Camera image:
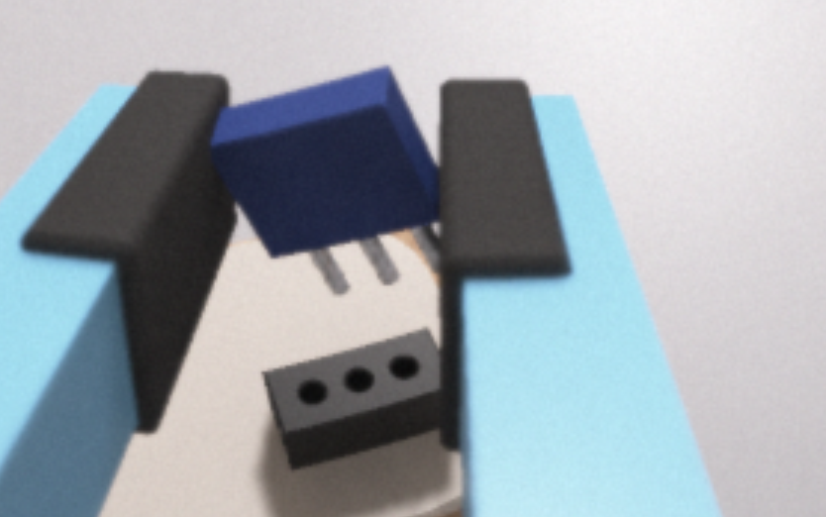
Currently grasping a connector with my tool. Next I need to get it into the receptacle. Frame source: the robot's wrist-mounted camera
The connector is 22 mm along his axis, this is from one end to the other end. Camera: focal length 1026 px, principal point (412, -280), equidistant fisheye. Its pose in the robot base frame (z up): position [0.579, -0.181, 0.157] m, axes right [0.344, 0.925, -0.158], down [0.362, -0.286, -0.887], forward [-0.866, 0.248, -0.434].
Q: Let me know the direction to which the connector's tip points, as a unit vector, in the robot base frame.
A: [0.26, 0.12, -0.96]
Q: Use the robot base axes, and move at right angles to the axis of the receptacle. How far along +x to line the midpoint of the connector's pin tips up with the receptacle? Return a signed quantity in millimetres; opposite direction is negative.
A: 0
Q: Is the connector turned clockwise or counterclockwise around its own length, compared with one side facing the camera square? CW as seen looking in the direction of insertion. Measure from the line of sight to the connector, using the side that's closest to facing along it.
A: Clockwise
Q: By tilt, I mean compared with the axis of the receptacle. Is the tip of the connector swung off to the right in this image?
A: Yes.
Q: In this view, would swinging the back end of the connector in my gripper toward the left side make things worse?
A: Yes
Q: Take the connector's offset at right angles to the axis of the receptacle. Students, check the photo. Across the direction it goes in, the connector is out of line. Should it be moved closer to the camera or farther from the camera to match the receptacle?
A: Closer
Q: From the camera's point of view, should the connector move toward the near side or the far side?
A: Toward the near side.
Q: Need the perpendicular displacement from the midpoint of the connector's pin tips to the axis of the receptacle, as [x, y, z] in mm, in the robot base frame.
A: [-0.2, -3.9, 0.6]
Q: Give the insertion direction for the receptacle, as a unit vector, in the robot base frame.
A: [0.00, -0.16, -0.99]
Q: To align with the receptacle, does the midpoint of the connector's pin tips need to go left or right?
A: Left
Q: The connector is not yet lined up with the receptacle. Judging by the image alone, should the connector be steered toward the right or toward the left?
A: Toward the left
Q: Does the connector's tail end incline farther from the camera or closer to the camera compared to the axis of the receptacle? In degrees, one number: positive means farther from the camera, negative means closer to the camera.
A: 11
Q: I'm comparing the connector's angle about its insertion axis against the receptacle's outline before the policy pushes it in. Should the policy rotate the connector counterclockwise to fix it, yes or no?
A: Yes.
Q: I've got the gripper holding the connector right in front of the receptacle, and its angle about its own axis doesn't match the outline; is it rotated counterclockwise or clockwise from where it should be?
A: It's rotated 21° clockwise from where it should be.
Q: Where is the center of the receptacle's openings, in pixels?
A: (358, 380)
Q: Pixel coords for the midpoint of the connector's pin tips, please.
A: (390, 278)
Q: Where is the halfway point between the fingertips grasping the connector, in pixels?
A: (335, 157)
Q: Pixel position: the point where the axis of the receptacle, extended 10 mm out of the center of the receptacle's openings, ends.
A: (353, 331)
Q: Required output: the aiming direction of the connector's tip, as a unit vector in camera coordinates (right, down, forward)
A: [0.35, 0.91, 0.22]
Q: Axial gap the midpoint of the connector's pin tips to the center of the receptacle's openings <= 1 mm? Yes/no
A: No
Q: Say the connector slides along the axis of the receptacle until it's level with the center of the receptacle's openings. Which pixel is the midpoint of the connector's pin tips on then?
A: (394, 371)
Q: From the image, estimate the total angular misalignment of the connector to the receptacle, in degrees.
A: 22
